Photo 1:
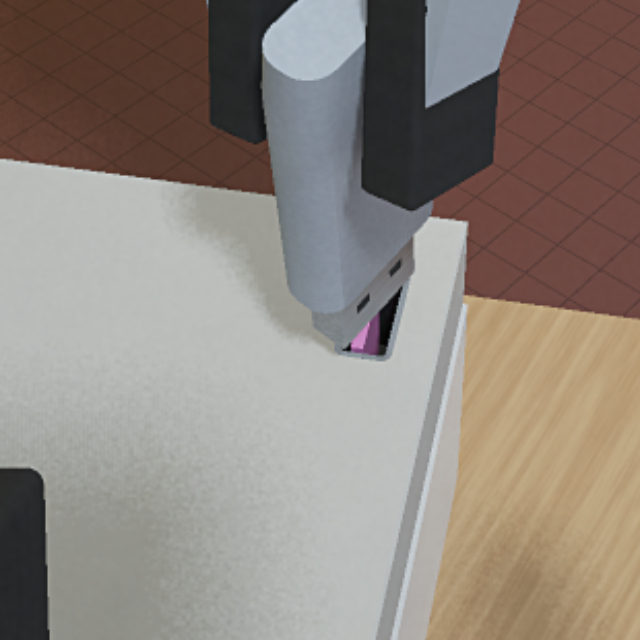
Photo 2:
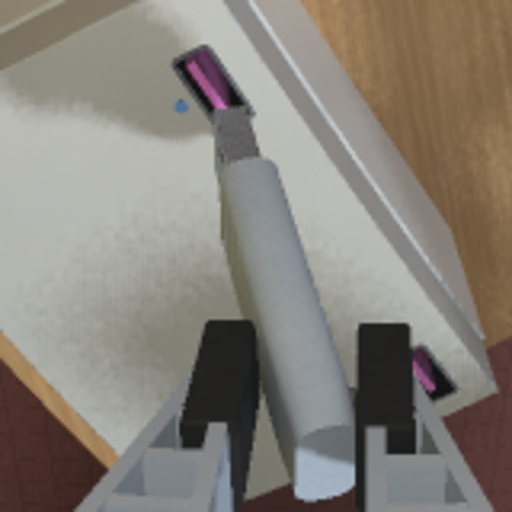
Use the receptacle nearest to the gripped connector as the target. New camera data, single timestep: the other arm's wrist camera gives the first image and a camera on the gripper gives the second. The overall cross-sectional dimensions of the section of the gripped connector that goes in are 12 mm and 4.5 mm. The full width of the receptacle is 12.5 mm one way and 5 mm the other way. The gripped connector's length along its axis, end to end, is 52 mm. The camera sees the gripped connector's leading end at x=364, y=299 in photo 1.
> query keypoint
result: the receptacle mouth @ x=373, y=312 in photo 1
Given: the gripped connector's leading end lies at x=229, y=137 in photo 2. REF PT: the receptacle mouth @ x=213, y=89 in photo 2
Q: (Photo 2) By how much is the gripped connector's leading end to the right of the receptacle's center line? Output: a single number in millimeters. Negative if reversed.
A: 2
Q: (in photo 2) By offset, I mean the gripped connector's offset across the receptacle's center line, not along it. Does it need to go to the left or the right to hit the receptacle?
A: left
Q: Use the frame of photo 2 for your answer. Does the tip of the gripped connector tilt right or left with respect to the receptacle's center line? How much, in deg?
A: 9.2° left
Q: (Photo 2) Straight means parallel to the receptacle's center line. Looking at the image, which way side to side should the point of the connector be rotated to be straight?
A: Right
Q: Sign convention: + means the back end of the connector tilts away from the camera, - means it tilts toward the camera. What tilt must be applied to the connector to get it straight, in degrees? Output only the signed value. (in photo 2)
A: -13.8
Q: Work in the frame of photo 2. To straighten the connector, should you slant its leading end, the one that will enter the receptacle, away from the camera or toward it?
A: away
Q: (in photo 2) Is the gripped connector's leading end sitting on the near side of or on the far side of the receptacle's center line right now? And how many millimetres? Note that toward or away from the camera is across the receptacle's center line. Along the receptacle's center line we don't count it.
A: 4 mm to the far side
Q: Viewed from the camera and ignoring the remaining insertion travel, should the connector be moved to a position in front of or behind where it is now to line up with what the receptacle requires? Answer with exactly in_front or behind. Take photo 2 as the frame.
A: in_front
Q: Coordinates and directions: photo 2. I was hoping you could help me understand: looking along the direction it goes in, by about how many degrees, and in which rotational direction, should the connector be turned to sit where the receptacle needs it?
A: 28.7° counterclockwise
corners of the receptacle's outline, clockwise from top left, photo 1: x=362, y=270, x=405, y=276, x=385, y=357, x=339, y=350
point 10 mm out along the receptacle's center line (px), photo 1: x=373, y=248
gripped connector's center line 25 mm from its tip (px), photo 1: x=357, y=177
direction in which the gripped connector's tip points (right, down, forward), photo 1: [-0.02, 0.54, 0.84]
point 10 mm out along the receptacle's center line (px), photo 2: x=214, y=126
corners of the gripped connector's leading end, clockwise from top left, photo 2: x=212, y=108, x=246, y=104, x=246, y=164, x=214, y=169
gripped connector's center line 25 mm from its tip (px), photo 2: x=270, y=278
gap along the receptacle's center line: 7 mm
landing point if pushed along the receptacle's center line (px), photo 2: x=228, y=112
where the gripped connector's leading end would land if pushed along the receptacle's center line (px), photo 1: x=363, y=340
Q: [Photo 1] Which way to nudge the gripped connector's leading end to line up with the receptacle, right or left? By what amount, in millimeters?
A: 1 mm right
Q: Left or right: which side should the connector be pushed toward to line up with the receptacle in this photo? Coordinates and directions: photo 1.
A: right
